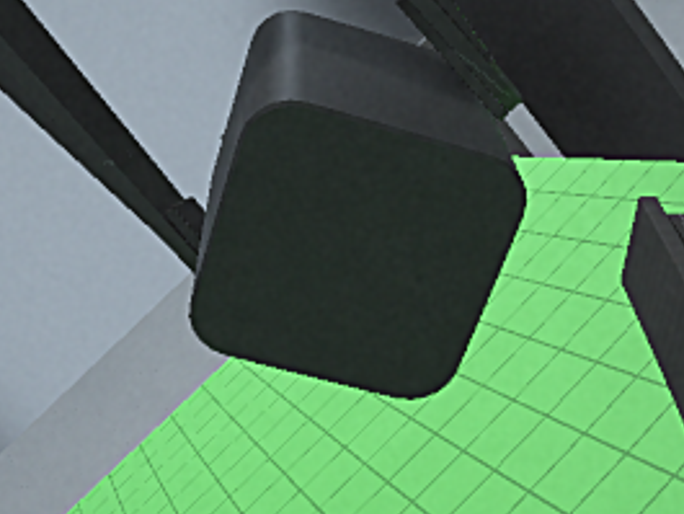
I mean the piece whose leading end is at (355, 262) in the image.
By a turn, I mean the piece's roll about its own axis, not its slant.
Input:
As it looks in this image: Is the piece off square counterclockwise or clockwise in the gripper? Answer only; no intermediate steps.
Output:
Counterclockwise
